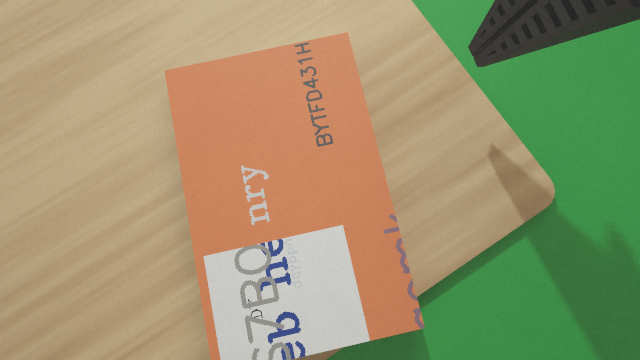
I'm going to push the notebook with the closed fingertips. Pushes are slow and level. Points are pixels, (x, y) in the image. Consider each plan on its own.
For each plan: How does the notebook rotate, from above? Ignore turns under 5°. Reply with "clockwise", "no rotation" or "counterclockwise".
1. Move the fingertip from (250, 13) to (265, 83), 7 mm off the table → no rotation
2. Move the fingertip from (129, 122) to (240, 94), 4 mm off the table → clockwise
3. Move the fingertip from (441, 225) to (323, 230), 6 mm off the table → clockwise
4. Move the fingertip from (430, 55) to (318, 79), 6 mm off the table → counterclockwise
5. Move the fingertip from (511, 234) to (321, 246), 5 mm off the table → clockwise
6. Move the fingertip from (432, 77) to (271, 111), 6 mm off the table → counterclockwise
